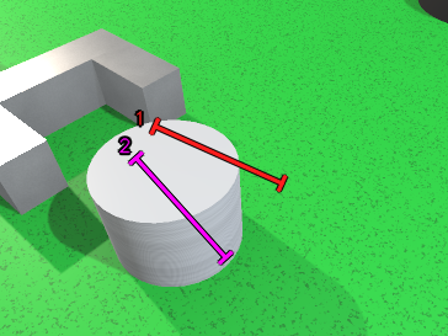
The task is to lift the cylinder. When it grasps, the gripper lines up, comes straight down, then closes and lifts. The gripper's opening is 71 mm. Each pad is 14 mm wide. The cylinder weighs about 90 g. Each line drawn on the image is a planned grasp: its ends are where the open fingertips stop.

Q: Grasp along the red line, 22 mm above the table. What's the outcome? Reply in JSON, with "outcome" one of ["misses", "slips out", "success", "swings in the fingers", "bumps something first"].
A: {"outcome": "slips out"}
